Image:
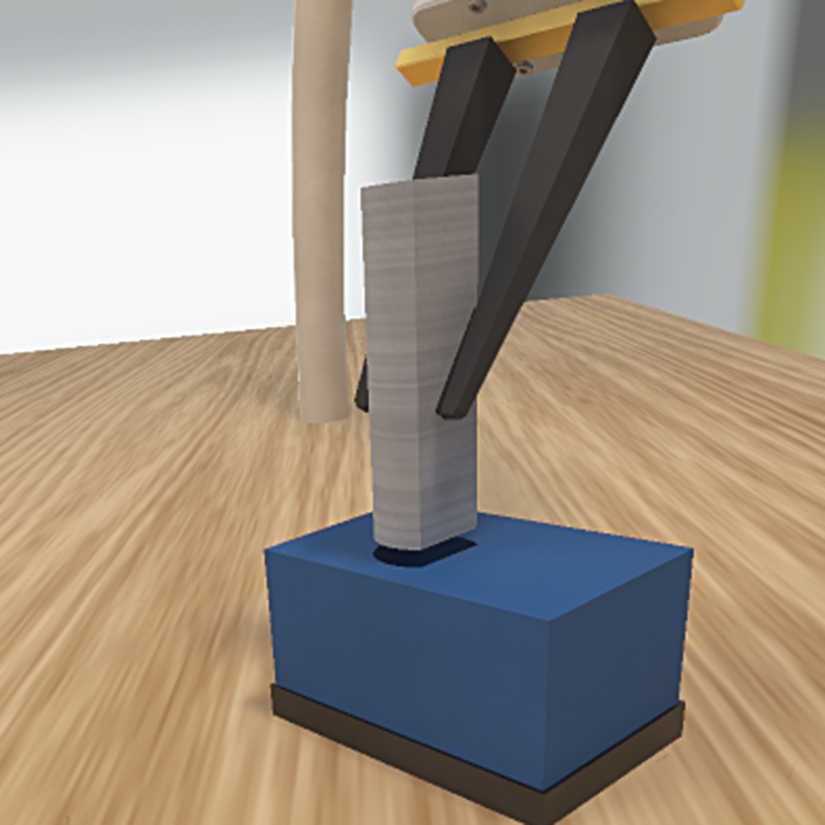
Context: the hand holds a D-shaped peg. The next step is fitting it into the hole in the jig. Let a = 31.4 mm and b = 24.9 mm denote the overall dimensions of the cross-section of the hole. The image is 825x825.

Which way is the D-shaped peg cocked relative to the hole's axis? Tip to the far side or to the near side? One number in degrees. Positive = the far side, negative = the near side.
0
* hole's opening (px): (426, 550)
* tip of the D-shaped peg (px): (426, 533)
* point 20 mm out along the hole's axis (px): (424, 484)
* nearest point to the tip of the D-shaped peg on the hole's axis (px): (425, 533)
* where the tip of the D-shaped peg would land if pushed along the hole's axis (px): (426, 550)
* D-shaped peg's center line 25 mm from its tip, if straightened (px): (424, 448)
